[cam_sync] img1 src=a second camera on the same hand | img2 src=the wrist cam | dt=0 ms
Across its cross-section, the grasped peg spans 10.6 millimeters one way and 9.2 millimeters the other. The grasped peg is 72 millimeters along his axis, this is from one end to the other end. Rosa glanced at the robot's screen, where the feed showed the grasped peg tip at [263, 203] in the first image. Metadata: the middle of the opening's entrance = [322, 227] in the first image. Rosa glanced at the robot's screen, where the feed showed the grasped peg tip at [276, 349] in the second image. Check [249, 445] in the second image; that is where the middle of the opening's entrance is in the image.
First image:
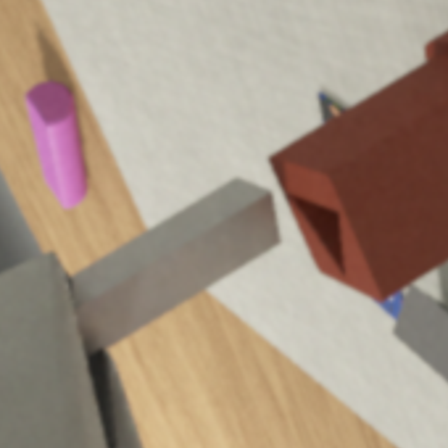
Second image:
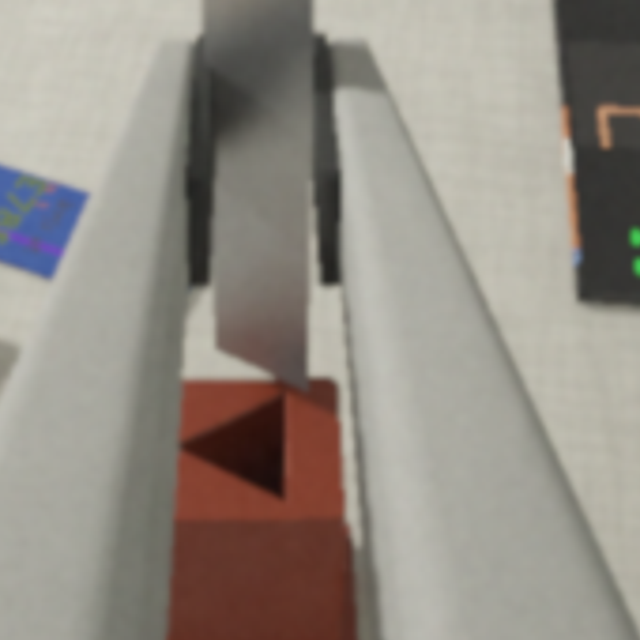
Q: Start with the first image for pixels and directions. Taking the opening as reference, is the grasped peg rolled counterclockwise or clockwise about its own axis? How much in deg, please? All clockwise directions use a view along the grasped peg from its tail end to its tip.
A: 0°
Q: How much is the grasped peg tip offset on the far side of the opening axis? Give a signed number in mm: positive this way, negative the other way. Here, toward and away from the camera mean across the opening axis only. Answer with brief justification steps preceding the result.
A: The first image: tip at [263, 203], opening at [322, 227]
The second image: tip at [276, 349], opening at [249, 445]
Let g be the gap along the axis, d the offset away from the first image's camera, and s the offset downward in the first image
s ≈ -6.4 mm
In the first image it looks 4.6 mm out along the axis: 0.94 g + 0.33 d + 0.01 s = 4.6
In the second image it looks 9.2 mm out along the axis: 0.58 g + 0.75 d - 0.32 s = 9.2
Solving: g = 2.2 mm, d = 7.8 mm
So: 7.8
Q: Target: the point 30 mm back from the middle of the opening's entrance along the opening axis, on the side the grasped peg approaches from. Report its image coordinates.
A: [113, 356]
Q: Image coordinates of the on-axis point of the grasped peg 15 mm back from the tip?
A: [164, 262]
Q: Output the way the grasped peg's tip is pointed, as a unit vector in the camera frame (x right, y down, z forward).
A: [0.85, -0.51, 0.12]
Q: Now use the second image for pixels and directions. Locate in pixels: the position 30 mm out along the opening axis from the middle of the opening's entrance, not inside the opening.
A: [245, 230]
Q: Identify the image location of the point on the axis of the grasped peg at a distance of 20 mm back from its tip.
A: [275, 208]
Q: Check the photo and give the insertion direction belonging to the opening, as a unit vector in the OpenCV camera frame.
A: [0.01, 0.79, 0.61]
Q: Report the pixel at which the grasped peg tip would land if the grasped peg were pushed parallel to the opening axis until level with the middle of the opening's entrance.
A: [276, 363]
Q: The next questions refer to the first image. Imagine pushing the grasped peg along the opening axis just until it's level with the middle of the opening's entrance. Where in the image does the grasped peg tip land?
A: [277, 194]
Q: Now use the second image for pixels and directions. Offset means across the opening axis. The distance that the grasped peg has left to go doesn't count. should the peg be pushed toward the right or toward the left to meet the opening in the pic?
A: toward the left
